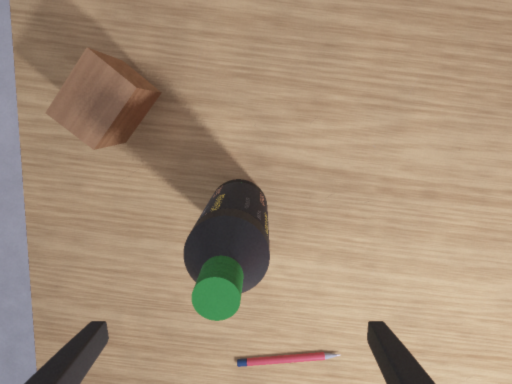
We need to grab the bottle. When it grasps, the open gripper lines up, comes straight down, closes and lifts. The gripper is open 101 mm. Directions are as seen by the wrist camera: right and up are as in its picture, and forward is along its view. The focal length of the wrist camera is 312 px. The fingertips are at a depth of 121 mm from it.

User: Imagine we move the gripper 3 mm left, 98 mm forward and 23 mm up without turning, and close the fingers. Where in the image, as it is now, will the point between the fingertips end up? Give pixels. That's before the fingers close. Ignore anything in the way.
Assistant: (241, 235)

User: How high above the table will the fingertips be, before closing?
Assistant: 129 mm

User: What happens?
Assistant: It slips out of the fingers as they lift.

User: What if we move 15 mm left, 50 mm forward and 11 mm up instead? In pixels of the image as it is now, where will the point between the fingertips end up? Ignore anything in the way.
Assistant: (214, 269)

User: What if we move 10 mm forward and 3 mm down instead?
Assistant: (237, 327)

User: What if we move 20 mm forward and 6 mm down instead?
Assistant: (239, 323)

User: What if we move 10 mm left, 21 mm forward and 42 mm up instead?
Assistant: (217, 217)
